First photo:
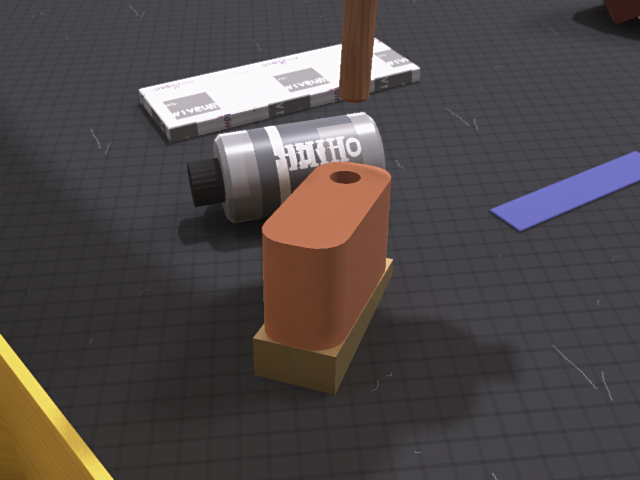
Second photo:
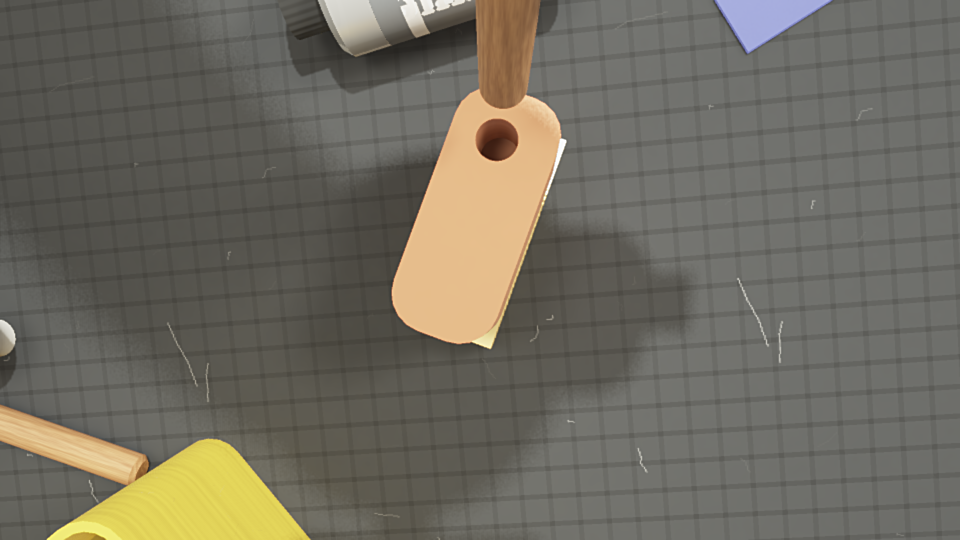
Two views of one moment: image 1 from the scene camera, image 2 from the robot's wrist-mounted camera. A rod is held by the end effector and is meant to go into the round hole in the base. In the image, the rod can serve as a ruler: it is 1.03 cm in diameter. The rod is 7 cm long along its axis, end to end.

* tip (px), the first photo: (353, 99)
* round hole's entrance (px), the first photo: (345, 177)
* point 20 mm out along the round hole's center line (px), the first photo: (346, 121)
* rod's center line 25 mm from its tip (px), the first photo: (359, 22)
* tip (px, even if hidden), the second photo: (503, 87)
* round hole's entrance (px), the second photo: (496, 139)
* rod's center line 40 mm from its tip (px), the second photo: (507, 8)
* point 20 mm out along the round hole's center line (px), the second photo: (493, 121)
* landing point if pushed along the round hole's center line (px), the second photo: (505, 115)
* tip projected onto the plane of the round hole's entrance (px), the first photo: (351, 170)
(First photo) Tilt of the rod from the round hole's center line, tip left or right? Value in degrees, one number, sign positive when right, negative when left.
-2
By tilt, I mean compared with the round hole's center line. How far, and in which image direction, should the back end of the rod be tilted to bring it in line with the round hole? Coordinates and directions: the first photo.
2° to the left
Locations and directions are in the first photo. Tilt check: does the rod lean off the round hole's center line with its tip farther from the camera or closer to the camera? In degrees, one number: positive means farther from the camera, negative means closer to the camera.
-3
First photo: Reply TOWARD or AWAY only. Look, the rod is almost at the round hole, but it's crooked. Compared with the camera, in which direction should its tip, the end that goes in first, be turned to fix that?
AWAY
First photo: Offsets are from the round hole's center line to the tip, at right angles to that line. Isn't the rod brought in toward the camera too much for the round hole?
No
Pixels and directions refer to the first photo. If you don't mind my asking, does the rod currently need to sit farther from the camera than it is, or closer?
closer
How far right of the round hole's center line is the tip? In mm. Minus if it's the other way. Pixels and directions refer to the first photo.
1.9
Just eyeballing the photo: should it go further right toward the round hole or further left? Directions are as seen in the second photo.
It should go further left.
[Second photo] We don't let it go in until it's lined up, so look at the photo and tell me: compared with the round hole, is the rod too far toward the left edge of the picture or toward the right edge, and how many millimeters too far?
Toward the right edge, 2.2 mm
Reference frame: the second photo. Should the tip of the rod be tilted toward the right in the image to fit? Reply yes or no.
yes
